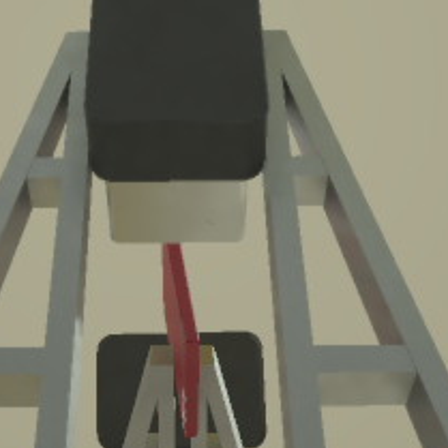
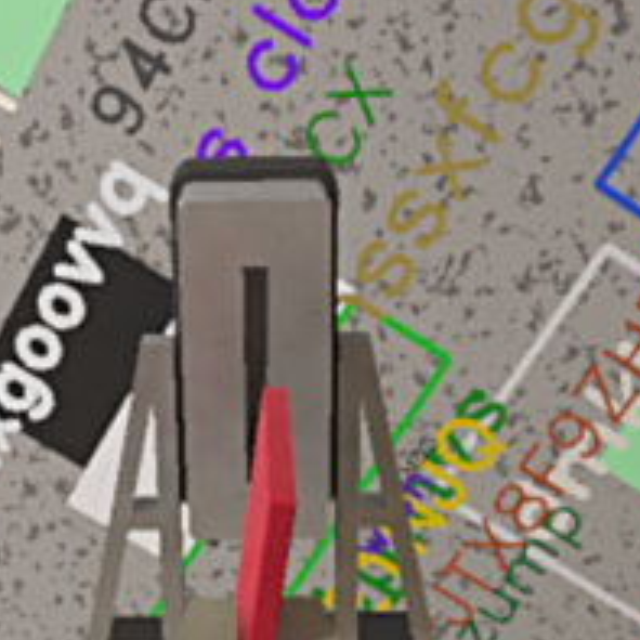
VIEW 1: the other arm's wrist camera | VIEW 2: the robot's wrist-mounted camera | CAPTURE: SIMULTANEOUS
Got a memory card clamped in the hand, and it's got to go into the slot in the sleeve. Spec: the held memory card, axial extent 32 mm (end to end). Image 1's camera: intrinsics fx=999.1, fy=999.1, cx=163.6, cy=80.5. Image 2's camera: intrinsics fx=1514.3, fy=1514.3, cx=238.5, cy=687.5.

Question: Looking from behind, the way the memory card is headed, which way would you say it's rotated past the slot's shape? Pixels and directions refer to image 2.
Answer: Clockwise.

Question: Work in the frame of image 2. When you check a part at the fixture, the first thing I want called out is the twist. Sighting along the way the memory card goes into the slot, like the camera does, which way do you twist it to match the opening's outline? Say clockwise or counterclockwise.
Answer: counterclockwise

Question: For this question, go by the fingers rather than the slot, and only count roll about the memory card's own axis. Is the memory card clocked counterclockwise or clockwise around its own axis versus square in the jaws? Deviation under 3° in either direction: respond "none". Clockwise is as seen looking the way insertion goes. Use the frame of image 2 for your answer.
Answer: Clockwise

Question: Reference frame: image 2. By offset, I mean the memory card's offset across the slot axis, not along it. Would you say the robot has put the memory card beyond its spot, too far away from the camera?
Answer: Yes

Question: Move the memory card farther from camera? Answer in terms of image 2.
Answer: No

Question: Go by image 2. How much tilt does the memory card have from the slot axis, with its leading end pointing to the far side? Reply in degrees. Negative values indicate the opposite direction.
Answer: 0
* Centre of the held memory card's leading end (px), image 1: [179, 270]
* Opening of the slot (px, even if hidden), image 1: [176, 123]
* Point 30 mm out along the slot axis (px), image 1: [177, 249]
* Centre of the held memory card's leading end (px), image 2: [257, 508]
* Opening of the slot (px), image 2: [256, 378]
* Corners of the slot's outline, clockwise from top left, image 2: [242, 266], [267, 266], [270, 483], [246, 484]
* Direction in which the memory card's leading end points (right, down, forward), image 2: [0.00, -0.44, 0.90]
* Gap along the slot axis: 27.6 mm
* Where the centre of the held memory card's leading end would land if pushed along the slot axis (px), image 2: [255, 425]
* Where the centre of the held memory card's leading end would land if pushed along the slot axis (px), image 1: [178, 154]
